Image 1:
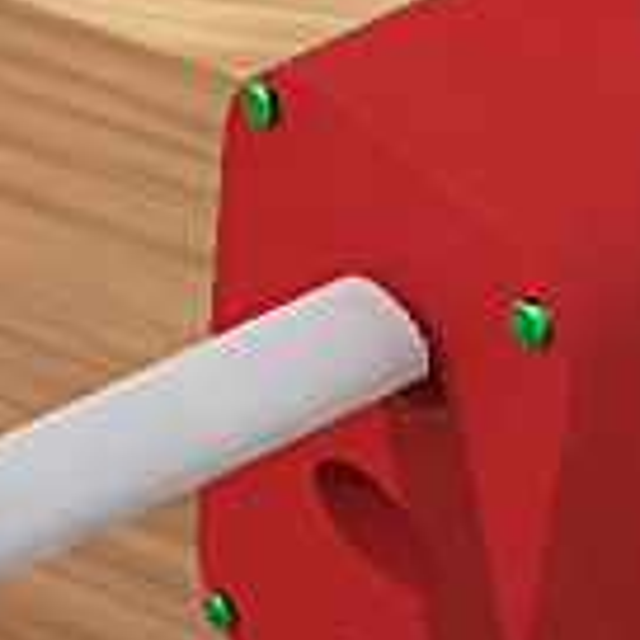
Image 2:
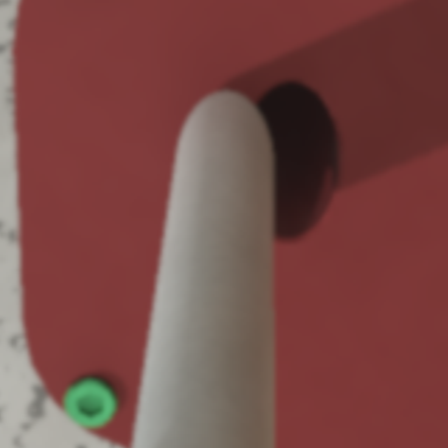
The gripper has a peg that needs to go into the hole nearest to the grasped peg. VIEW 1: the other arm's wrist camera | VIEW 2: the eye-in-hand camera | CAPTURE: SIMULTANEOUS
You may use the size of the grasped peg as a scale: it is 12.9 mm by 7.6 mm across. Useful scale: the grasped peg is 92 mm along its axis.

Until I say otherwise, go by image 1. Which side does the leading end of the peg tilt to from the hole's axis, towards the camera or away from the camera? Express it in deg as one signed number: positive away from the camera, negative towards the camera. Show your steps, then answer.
If it were straight, the peg would be seen about 58° from end-on
It's seen about 57° from end-on
Its tail end leans 58 - 57 = 1° towards the camera, so its leading end points away from the camera
Final answer: 1
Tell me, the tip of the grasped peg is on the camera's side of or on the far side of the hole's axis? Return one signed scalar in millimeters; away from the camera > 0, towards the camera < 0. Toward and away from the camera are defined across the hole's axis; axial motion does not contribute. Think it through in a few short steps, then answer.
Image 1: leading end at x=387, y=325, hole at x=395, y=360
Image 2: leading end at x=224, y=168, hole at x=290, y=162
Let g be the gap along the axis, d the offset away from image 1's camera, and s the offset downward in image 1
s ≈ -3.2 mm
In image 1 it looks -0.7 mm out along the axis: 0.85 g + 0.53 d = -0.7
In image 2 it looks -5.1 mm across the axis (right is positive): 0.68 d + 0.73 s = -5.1
Solving: g = 1.7 mm, d = -4.1 mm
Final answer: -4.1
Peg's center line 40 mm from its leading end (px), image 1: x=28, y=495
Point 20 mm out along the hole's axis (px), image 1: x=225, y=450
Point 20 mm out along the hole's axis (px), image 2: x=303, y=256
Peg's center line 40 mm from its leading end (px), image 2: x=207, y=404
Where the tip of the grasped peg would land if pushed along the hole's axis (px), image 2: x=224, y=161
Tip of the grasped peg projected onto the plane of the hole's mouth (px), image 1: x=402, y=317
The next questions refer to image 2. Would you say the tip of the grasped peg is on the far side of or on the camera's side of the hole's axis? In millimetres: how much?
Camera's side, 0.6 mm
